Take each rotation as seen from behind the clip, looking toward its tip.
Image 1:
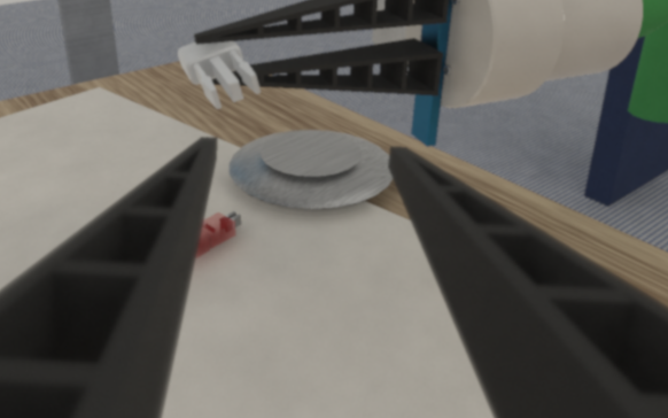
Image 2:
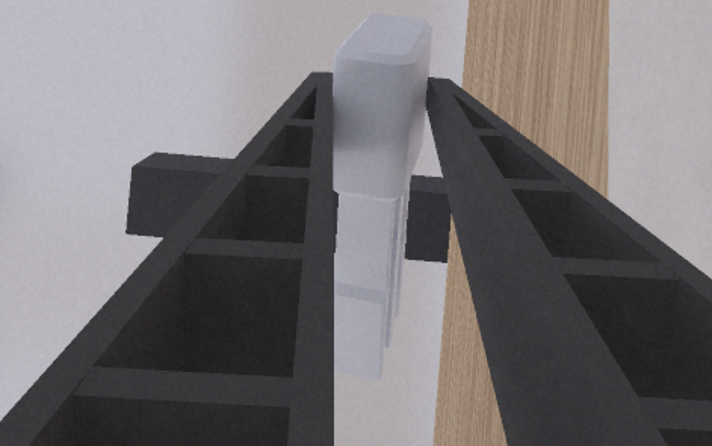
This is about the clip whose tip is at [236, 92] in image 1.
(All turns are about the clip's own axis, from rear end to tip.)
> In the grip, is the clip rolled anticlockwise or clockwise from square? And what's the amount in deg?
Clockwise, 14 degrees
